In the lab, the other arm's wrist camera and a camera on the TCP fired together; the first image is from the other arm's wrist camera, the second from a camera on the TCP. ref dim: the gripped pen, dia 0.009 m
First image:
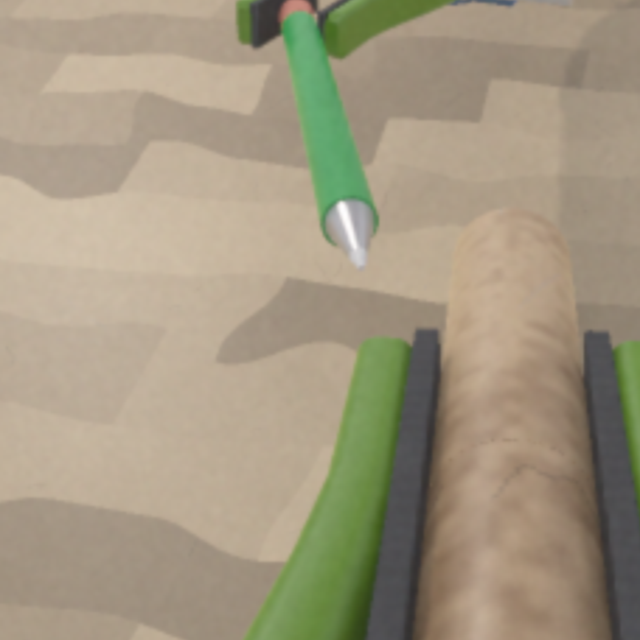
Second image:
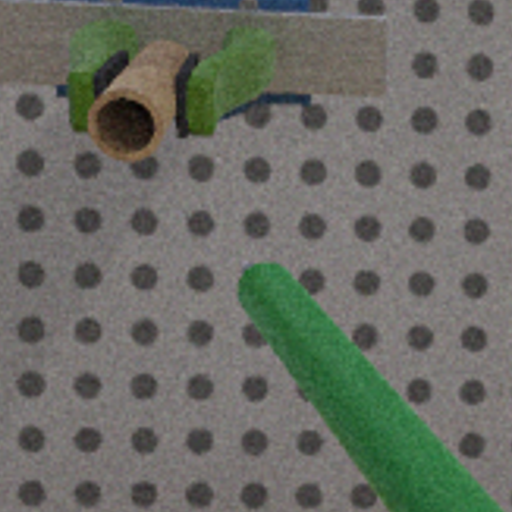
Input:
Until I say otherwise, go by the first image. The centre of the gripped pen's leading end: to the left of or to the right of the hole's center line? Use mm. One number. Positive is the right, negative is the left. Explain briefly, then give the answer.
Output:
Leading end at (361, 267), hole at (511, 260)
Gap along the axis ≈ 27.6 mm
Pushed straight in, it lands at (329, 387)
Its miss has a component of 161.1 px to the left
Scale that way ≈ 8.89 px/mm
Offset = 161.1 / 8.89 = 18.1 mm
Answer: -18.1
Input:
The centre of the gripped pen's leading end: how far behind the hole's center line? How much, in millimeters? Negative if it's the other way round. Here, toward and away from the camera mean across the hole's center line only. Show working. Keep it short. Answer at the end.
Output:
The first image: leading end at (361, 267), hole at (511, 260)
The second image: leading end at (245, 263), hole at (125, 125)
Let g be the gap along the axis, d the offset away from the first image's camera, and s the offset to the right in the first image
s ≈ -18.1 mm
In the first image it looks -1.2 mm out along the axis: 0.49 g - 0.86 d - 0.14 s = -1.2
In the second image it looks 8.0 mm out along the axis: 0.23 g + 0.7 d + 0.68 s = 8.0
Solving: g = 27.5 mm, d = 20.0 mm
Answer: 20.0
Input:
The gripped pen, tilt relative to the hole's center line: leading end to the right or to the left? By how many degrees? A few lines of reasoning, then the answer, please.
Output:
Leading end at (361, 267)
50 mm back along its center line: (327, 135)
If it were straight, that would be at (398, 133)
The difference has a component of 69.4 px to the left
At about 5.37 px/mm, that's 69.4 / 5.37 = 12.9 mm
Its rear end leans asin(12.9 / 50) = 15° that way, so its leading end points to the right
Answer: right, 15 degrees
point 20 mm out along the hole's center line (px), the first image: (511, 183)
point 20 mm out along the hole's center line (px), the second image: (108, 149)
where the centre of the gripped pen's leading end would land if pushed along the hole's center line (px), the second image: (251, 219)
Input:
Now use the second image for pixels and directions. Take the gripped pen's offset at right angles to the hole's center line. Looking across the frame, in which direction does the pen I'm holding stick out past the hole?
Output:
To the right.
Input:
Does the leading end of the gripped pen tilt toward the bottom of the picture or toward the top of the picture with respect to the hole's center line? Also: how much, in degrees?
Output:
up, 1 degree
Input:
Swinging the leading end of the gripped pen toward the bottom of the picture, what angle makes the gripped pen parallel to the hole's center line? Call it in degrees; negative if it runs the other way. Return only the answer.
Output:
1
